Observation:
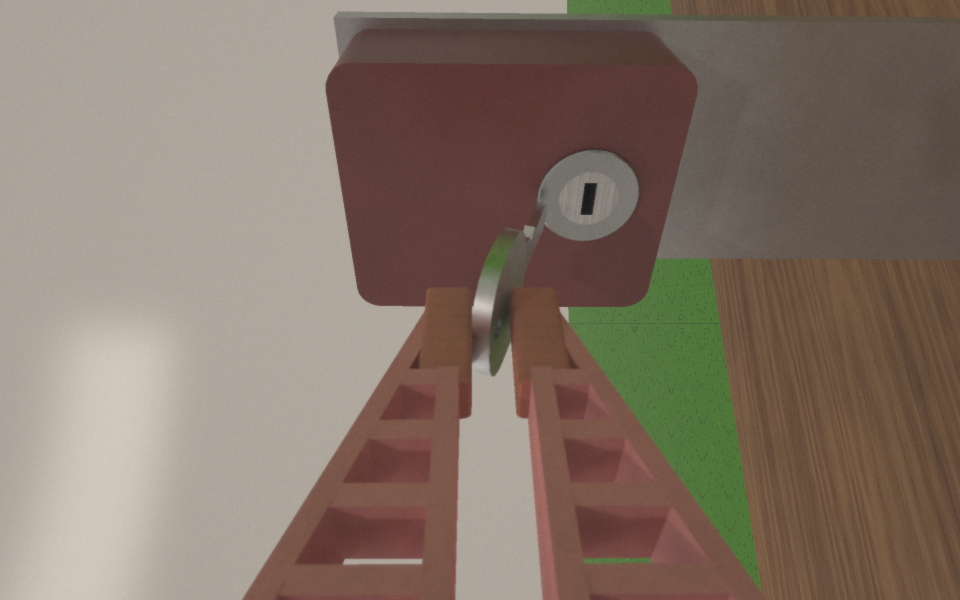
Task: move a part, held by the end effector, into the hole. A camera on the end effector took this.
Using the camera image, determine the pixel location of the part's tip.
(543, 207)
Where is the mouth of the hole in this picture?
(588, 199)
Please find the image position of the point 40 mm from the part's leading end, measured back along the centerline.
(492, 319)
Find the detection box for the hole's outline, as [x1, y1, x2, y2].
[580, 182, 597, 214]
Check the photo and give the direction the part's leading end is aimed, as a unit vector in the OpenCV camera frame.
[0.30, -0.60, 0.74]
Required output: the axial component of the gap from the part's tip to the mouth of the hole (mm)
3.1 mm
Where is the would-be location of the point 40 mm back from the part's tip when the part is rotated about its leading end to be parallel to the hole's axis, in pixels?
(565, 326)
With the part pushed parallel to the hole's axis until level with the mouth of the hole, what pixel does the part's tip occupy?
(541, 200)
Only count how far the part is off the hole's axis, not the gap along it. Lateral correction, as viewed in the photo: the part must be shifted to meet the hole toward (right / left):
Right
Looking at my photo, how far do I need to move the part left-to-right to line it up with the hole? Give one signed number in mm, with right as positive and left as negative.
+10.2 mm
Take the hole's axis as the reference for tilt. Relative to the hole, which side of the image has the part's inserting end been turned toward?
Right
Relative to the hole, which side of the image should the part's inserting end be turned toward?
Left
